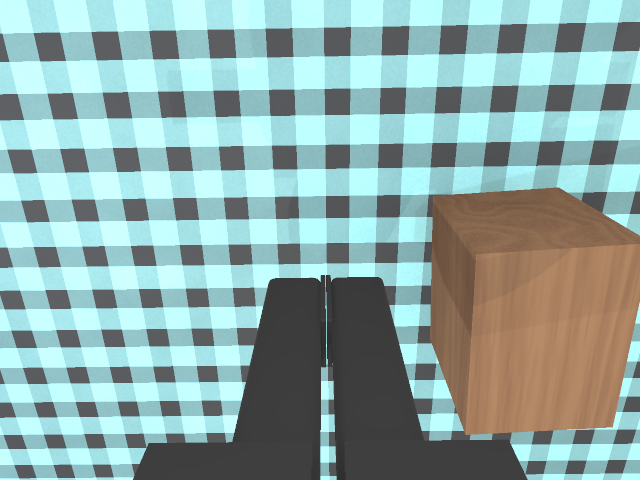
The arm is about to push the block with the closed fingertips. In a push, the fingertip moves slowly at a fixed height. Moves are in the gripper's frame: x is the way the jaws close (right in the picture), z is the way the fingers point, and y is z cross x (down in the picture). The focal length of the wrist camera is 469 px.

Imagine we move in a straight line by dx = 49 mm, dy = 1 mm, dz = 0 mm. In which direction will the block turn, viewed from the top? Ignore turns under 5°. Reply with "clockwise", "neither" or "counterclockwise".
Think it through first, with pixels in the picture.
The push goes from (325, 295) to (505, 295).
In the picture, it goes mostly right.
The center of mass is at (515, 302). Projected to the push's height, it's at (522, 311).
The push's line passes above the center of mass.
Pushing right, above the center of mass, turns it clockwise.
Answer: clockwise
